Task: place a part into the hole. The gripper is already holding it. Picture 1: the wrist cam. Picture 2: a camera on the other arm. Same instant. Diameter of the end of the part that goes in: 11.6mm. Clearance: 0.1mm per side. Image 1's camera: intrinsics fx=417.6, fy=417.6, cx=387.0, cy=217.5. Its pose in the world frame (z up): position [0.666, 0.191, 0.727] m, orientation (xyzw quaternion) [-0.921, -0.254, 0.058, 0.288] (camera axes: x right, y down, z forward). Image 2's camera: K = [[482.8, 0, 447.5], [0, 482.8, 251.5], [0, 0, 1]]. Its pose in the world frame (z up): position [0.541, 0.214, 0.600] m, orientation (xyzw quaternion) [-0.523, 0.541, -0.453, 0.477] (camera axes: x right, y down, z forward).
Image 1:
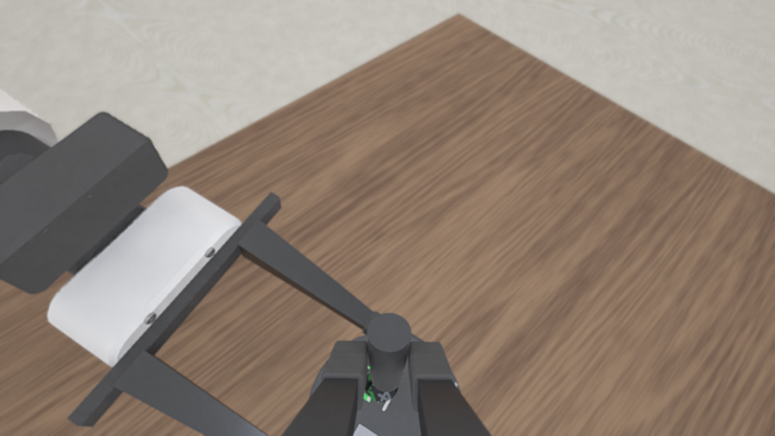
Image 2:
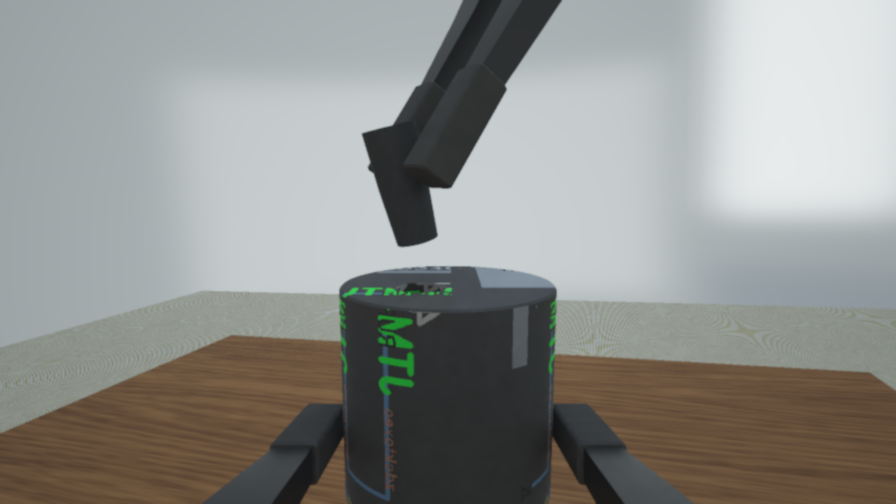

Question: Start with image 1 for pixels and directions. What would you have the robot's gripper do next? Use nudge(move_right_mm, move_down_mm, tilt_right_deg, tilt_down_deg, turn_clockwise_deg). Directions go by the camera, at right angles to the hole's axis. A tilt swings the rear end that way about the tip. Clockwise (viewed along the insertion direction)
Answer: nudge(-1.6, 0.0, -1, 15, 0)
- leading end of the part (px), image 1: (386,376)
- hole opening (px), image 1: (381,383)
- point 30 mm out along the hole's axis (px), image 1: (381,362)
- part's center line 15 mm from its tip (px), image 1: (388,353)
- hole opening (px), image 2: (421,287)
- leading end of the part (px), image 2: (417,240)
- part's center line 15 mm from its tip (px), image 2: (401,178)
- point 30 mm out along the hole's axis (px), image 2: (420,158)
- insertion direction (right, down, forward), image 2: [0.00, 0.99, 0.14]
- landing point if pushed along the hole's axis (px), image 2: (418,286)
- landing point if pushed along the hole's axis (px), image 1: (386,383)
